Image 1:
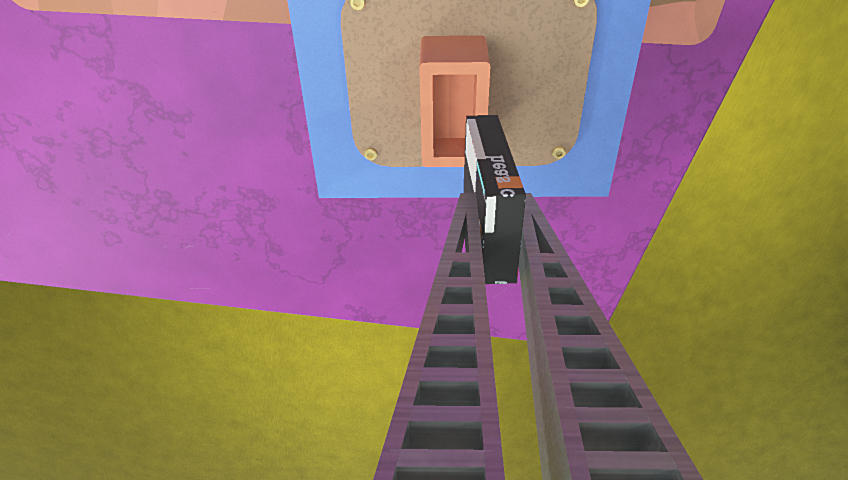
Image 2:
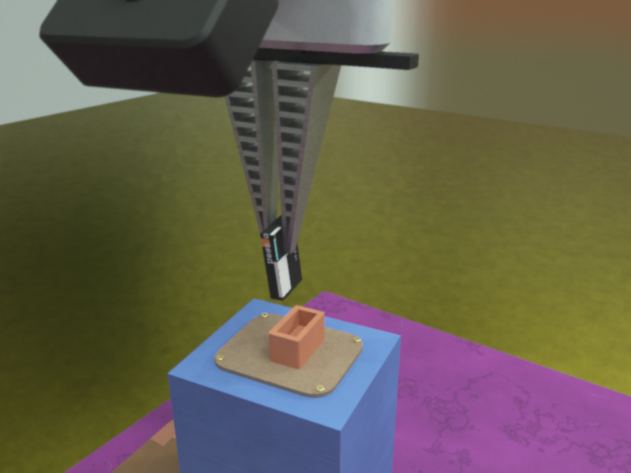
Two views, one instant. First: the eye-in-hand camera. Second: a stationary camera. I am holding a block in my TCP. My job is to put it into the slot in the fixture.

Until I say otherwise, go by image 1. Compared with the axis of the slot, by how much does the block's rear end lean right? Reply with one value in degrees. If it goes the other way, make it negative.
+4

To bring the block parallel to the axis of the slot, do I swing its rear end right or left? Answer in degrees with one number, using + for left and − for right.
+4

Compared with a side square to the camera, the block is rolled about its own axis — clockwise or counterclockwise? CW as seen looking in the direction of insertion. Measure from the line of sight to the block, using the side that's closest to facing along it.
clockwise

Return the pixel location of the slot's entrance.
(454, 117)

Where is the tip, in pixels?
(479, 154)

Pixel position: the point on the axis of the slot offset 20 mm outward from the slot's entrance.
(455, 156)

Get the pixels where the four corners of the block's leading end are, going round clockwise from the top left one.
(465, 115), (497, 114), (492, 191), (463, 192)

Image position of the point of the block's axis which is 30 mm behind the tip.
(495, 217)

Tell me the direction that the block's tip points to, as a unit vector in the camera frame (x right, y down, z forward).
[-0.04, -0.56, 0.83]

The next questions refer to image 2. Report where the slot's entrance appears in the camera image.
(297, 322)

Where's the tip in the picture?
(286, 289)

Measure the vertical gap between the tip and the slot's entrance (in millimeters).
19.5 mm

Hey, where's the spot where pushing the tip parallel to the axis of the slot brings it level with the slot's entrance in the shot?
(287, 320)

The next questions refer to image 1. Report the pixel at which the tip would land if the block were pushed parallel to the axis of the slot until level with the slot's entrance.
(475, 117)

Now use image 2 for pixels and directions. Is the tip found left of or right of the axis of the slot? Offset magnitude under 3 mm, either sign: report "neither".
left
